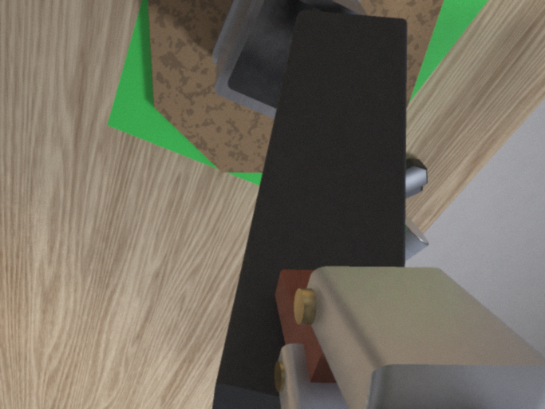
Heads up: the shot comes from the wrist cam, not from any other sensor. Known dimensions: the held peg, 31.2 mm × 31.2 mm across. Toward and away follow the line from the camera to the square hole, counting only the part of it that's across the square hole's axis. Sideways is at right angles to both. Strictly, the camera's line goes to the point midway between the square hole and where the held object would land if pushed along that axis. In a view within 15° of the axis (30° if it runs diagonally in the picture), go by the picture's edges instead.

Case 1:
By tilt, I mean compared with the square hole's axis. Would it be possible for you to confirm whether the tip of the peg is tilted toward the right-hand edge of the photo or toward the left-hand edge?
It is tilted toward the right-hand edge.
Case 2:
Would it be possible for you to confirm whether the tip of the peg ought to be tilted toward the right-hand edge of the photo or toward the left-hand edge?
It ought to be tilted toward the left-hand edge.
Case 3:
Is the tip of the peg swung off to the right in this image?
Yes.
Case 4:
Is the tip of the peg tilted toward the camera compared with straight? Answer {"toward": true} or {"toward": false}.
{"toward": true}
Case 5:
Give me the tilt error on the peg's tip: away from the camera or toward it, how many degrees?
Toward the camera, 7.3°
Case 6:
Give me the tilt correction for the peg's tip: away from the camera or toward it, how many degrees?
Away from the camera, 7.3°
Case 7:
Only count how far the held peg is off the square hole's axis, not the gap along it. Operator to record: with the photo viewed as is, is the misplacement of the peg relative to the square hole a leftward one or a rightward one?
Rightward
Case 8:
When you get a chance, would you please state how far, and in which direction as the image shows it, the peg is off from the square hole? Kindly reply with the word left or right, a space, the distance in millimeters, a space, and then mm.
right 13.2 mm
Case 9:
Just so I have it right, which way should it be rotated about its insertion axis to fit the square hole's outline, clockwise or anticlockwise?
Clockwise
